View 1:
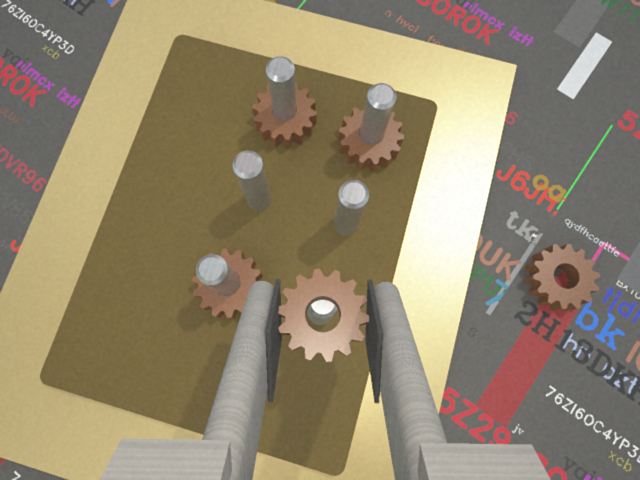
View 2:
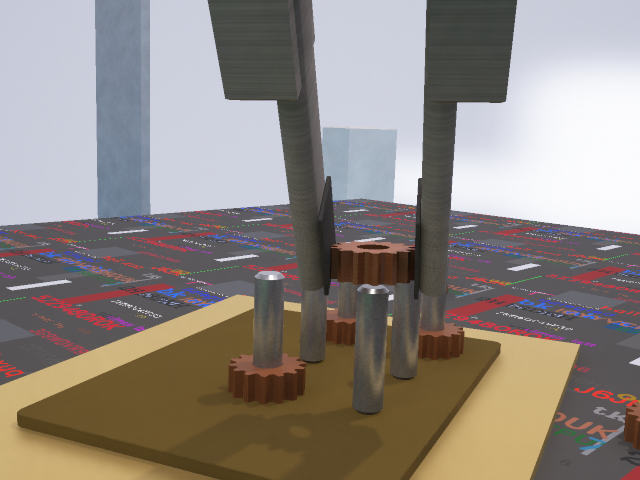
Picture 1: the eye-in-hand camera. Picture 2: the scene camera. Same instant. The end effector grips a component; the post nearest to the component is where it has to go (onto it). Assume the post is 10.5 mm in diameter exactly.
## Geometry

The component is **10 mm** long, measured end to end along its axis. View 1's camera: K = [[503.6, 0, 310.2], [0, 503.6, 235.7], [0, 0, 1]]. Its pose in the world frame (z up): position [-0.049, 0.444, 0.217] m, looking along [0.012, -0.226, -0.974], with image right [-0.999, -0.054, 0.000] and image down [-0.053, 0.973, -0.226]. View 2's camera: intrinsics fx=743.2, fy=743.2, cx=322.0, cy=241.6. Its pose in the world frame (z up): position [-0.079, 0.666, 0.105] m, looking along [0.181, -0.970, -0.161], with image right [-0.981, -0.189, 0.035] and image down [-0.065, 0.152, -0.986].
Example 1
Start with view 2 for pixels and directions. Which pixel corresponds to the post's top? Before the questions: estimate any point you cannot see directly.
[373, 286]
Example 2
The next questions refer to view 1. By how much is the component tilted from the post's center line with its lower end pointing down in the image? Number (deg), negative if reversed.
1
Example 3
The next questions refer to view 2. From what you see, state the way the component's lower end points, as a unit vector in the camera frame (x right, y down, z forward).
[-0.02, 0.99, 0.14]
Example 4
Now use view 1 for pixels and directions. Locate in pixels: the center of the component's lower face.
[322, 317]
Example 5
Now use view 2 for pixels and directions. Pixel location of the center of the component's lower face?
[372, 277]
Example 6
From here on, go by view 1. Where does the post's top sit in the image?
[322, 301]
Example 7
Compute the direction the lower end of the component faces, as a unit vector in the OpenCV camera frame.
[0.02, 0.24, 0.97]
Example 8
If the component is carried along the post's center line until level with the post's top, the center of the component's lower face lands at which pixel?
[322, 317]
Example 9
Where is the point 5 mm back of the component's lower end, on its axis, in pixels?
[322, 315]
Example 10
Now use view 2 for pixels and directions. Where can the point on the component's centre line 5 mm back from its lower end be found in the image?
[372, 262]
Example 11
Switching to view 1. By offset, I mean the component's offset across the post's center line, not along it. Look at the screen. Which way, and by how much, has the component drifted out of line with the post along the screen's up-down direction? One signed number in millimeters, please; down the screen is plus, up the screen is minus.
+5.2 mm
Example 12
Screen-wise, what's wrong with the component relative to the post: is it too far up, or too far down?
It's too far down on the screen.
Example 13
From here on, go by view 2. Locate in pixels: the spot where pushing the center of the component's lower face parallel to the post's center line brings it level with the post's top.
[371, 289]
